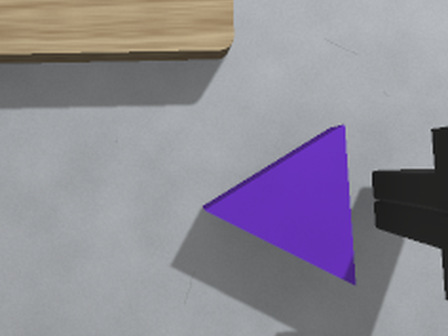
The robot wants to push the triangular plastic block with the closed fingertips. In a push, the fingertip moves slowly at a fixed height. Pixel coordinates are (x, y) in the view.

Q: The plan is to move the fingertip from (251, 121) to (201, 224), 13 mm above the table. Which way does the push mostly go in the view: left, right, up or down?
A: down

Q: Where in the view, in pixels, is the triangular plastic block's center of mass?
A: (295, 204)

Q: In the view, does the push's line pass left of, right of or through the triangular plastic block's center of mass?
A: Left of it

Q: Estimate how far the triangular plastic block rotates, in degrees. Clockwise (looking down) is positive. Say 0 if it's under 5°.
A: -24
